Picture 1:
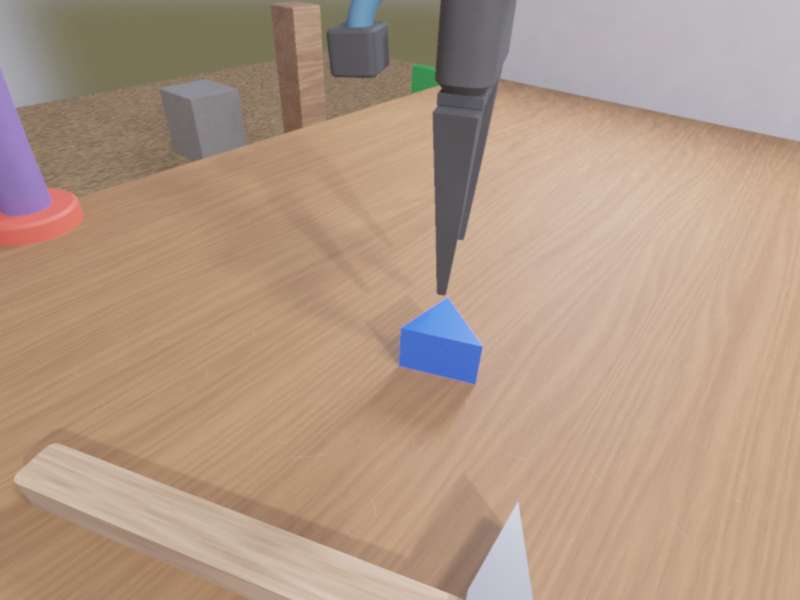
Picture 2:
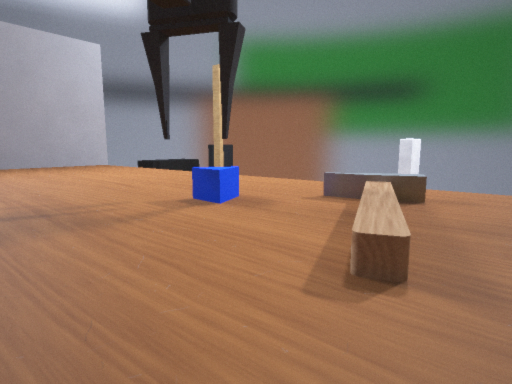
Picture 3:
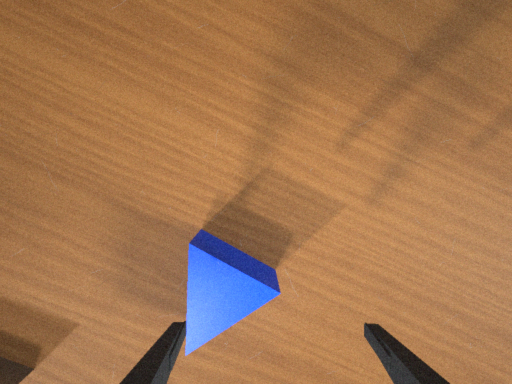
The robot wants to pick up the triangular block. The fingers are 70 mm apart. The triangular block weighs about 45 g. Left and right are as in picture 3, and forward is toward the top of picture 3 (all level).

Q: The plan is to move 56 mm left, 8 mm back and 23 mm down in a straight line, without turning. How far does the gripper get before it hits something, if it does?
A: All the way
